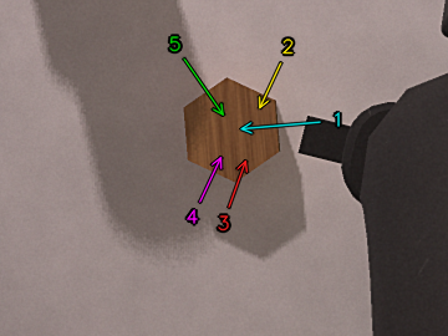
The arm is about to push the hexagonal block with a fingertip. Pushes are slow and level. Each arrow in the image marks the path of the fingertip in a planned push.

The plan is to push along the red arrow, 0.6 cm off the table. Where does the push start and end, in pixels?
From (228, 207) to (245, 161)

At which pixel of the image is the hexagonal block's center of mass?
(232, 129)

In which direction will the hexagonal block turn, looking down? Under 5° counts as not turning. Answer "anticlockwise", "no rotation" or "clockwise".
anticlockwise
